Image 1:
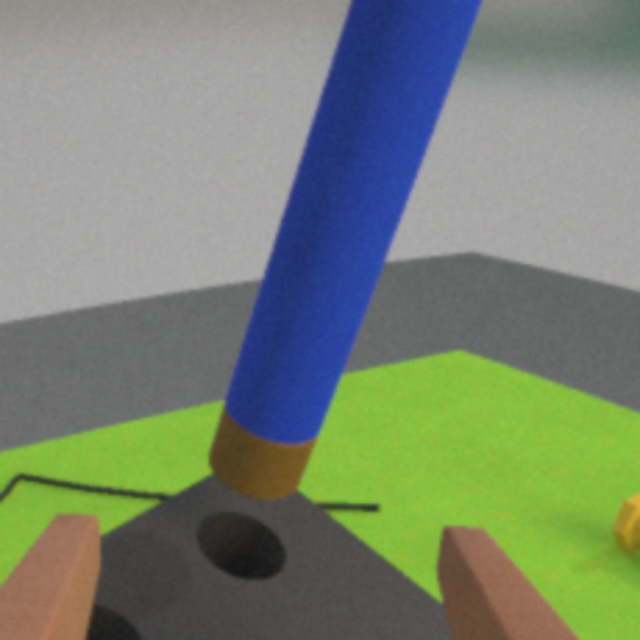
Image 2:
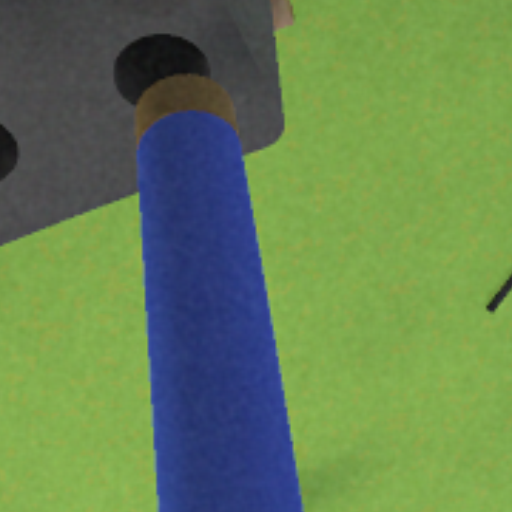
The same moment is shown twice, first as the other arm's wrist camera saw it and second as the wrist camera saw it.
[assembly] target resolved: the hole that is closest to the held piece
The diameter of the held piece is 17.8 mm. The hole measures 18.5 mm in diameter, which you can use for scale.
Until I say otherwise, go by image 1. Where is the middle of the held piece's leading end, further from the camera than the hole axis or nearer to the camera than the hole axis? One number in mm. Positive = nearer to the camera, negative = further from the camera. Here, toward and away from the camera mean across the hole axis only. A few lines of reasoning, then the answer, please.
Image 1: leading end at (253, 471), hole at (241, 545)
Image 2: leading end at (184, 113), hole at (161, 74)
Let g be the gap along the axis, d the offset away from image 1's camera, and s the offset to the right in image 1
s ≈ -3.9 mm
In image 1 it looks 13.2 mm out along the axis: 0.76 g + 0.65 d + 0.01 s = 13.2
In image 2 it looks 4.3 mm across the axis (right is positive): 0.75 d - 0.66 s = 4.3
Solving: g = 15.5 mm, d = 2.3 mm
So: -2.3

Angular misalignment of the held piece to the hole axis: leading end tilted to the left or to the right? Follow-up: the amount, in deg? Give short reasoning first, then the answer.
Leading end at (253, 471)
50 mm back along its center line: (337, 229)
If it were straight, that would be at (359, 240)
The difference has a component of 25.1 px to the left
At about 6.33 px/mm, that's 25.1 / 6.33 = 4.0 mm
Its rear end leans asin(4.0 / 50) = 5° that way, so its leading end points to the right
So: 5° right
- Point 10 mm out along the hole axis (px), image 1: (259, 508)
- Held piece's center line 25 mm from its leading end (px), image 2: (193, 191)
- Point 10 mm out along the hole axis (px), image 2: (160, 102)
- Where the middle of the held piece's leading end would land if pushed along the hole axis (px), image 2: (184, 68)
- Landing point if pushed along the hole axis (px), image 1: (226, 529)

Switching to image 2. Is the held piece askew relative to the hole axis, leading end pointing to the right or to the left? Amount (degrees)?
4° left

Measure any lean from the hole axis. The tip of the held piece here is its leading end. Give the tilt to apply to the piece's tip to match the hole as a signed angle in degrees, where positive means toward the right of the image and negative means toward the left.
+4°
